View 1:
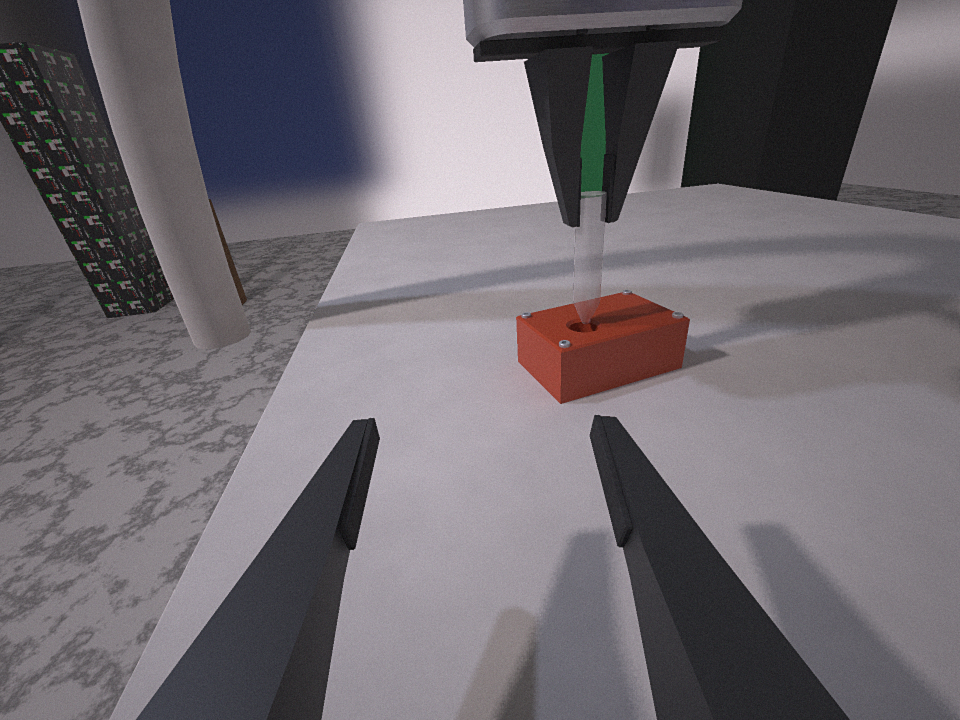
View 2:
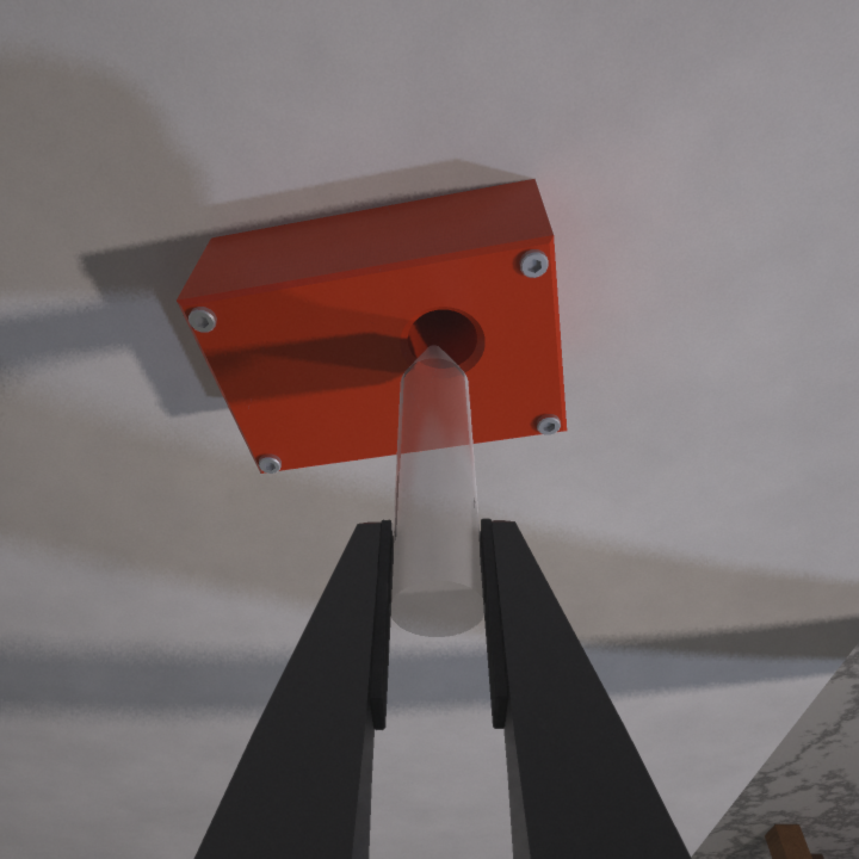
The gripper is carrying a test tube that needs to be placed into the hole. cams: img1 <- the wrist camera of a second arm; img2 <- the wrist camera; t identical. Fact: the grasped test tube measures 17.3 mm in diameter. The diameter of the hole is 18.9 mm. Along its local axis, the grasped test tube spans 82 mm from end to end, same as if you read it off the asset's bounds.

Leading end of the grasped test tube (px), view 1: x=585, y=323
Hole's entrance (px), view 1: x=583, y=325
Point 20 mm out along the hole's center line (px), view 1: x=584, y=296
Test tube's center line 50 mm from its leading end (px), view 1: x=588, y=248
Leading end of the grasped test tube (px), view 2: x=433, y=351
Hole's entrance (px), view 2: x=442, y=344
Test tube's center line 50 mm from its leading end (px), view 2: x=435, y=483
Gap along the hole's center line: 0.1 mm
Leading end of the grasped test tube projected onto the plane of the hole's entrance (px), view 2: x=433, y=351
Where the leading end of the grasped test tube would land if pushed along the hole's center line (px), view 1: x=585, y=323
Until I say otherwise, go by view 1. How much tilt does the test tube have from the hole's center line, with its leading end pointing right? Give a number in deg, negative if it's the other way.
0
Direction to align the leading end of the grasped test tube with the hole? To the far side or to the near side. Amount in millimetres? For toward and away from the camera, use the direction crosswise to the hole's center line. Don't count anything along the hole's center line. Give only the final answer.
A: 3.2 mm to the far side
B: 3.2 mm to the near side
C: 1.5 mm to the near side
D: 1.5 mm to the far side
B
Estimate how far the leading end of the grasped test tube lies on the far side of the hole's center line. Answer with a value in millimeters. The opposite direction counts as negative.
3.2
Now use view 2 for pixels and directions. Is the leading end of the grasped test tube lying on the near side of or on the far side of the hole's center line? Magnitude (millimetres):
Far side, 2.4 mm
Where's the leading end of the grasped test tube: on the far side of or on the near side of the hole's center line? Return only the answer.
Far side
